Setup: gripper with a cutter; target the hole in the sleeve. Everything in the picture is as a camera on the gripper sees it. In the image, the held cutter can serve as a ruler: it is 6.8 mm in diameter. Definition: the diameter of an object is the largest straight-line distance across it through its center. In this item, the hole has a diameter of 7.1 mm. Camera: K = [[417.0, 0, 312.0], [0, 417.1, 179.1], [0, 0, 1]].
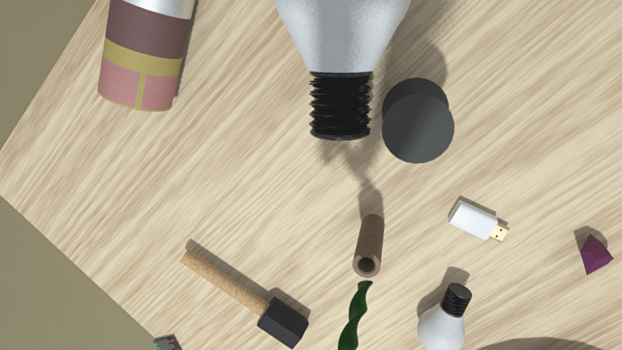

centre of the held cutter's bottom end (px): [365, 283]
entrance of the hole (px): [366, 265]
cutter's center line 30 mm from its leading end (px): [349, 340]
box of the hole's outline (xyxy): [357, 258, 374, 273]
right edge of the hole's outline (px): [374, 267]
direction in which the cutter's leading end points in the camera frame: [0.29, -0.41, 0.87]
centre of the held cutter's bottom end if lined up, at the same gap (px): [363, 280]
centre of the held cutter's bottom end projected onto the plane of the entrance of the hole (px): [367, 268]

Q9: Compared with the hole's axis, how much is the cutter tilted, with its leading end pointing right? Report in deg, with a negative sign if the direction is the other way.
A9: +4

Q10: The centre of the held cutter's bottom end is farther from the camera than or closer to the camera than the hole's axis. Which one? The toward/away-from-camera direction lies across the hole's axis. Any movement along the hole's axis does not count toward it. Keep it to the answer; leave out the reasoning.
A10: farther

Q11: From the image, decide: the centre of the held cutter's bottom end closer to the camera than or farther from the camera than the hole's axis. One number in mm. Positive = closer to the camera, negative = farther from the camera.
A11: -1.3

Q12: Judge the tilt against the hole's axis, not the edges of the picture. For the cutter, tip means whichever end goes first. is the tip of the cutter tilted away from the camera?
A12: no

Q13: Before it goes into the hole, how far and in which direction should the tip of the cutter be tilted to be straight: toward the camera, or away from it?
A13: 6° away from the camera
